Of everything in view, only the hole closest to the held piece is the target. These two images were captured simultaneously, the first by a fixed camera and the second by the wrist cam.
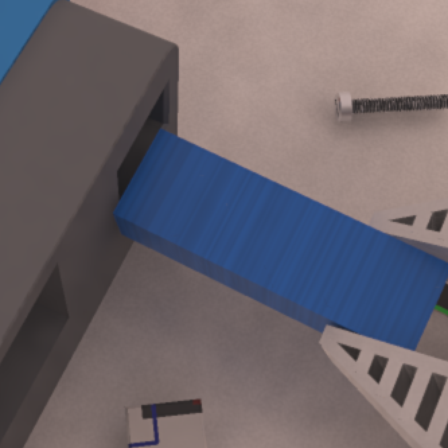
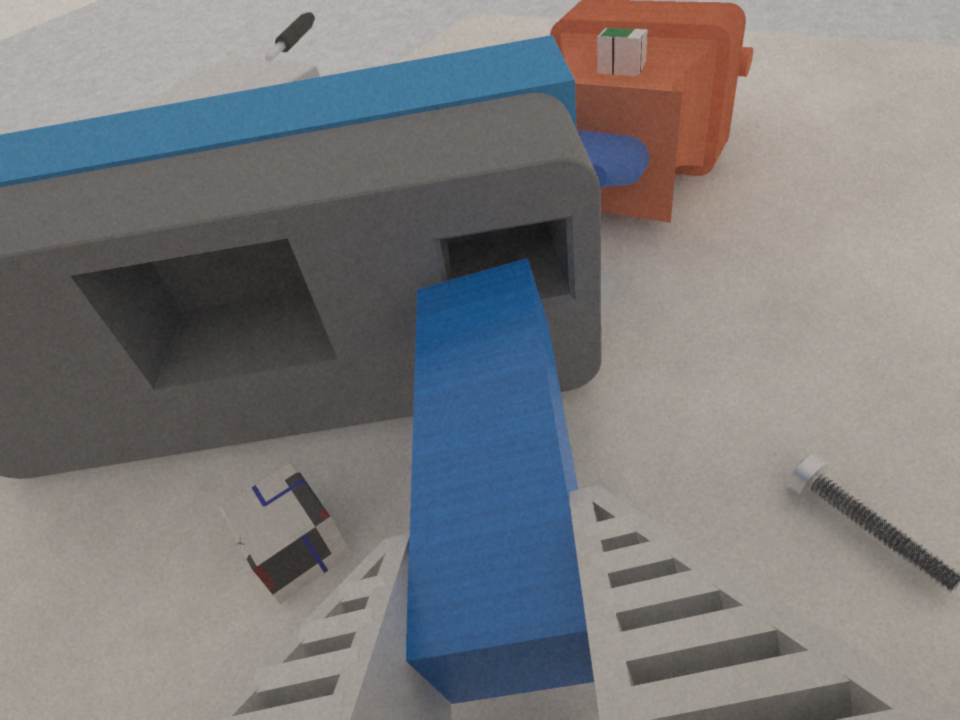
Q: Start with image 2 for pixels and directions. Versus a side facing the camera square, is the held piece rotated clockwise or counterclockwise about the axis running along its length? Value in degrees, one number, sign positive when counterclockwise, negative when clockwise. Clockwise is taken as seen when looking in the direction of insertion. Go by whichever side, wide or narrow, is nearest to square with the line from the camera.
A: 13
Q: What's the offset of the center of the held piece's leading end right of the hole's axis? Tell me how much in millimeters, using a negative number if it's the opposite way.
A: -6
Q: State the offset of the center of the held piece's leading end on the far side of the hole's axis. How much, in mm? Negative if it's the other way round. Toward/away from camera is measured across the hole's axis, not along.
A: 6
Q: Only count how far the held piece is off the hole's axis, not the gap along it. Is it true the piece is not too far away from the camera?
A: No
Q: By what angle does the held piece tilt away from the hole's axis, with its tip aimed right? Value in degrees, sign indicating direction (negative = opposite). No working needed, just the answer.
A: 3
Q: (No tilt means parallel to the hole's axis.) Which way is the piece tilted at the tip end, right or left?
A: Right
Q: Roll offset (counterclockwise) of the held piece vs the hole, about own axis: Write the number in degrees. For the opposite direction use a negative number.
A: 10
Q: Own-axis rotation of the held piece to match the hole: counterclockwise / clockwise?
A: Clockwise
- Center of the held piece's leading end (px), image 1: (140, 182)
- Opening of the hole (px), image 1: (144, 146)
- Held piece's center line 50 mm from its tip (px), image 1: (353, 284)
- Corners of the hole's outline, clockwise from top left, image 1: (167, 84), (167, 125), (122, 207), (119, 170)
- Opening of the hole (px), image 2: (508, 271)
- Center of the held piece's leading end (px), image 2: (484, 305)
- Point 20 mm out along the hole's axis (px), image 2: (523, 345)
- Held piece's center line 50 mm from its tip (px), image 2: (503, 545)
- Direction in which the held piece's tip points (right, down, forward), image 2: [-0.04, -0.71, 0.70]
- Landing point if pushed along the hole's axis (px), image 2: (483, 300)
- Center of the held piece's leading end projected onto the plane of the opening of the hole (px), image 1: (133, 179)
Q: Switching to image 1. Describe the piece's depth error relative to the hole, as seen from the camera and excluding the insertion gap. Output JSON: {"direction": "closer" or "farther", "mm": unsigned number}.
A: {"direction": "farther", "mm": 3}
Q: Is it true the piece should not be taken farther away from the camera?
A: Yes
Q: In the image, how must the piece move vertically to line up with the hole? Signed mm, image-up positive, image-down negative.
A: +7 mm
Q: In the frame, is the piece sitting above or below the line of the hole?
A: Below
